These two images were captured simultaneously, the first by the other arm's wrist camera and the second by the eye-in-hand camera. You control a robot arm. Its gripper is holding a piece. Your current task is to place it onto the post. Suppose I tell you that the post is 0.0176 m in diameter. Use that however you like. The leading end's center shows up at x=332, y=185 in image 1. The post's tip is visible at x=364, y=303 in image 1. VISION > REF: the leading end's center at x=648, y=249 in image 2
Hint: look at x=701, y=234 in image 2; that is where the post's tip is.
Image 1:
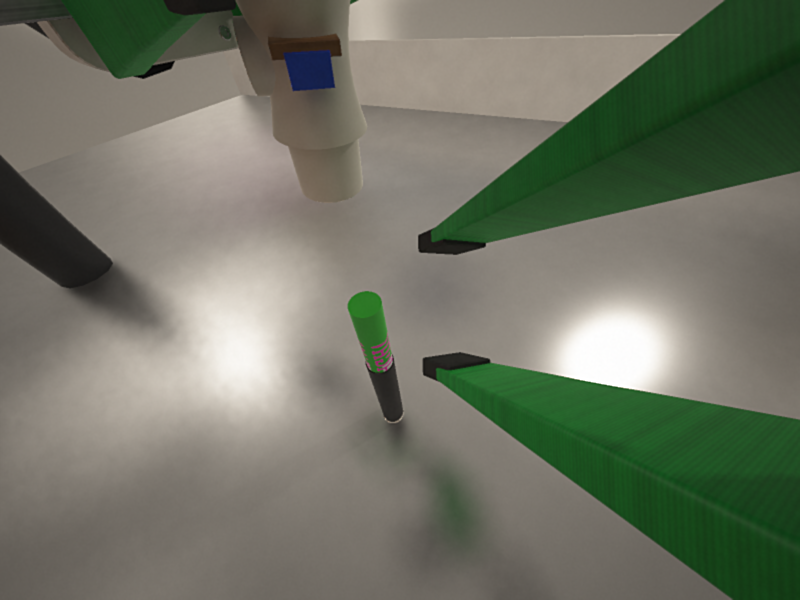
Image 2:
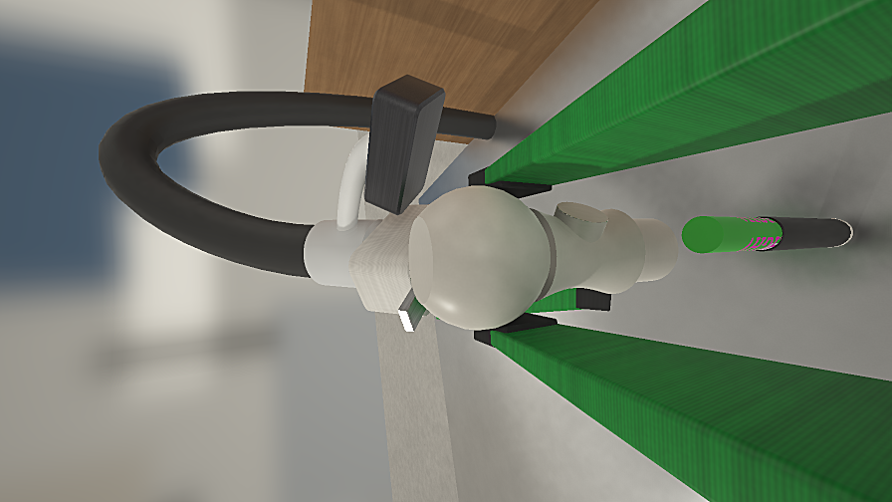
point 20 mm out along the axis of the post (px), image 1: x=357, y=275
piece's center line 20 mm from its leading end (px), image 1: x=320, y=126
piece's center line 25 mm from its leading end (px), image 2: x=595, y=252
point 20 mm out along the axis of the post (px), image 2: x=676, y=235
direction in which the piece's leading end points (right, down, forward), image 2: [0.94, -0.04, 0.35]
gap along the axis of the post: 56.9 mm
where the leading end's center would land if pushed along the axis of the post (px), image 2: x=727, y=246
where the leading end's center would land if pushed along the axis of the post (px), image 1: x=360, y=288

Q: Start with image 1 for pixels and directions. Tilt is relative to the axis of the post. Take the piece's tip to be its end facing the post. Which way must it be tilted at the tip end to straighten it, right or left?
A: right

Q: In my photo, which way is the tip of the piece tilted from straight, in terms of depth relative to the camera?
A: Away from the camera

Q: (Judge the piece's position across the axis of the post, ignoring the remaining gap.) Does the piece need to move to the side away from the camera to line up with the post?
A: No

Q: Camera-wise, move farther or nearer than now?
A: Nearer

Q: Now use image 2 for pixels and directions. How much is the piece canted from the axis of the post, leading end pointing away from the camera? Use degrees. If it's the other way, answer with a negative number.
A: -6

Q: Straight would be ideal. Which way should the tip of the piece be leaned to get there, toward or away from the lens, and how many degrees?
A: Away from the lens, 6°

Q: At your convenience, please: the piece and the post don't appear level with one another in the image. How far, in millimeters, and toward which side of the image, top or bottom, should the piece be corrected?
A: Toward the top, 5.5 mm

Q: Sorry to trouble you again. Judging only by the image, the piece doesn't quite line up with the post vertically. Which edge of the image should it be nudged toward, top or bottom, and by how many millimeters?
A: Top, 5.5 mm
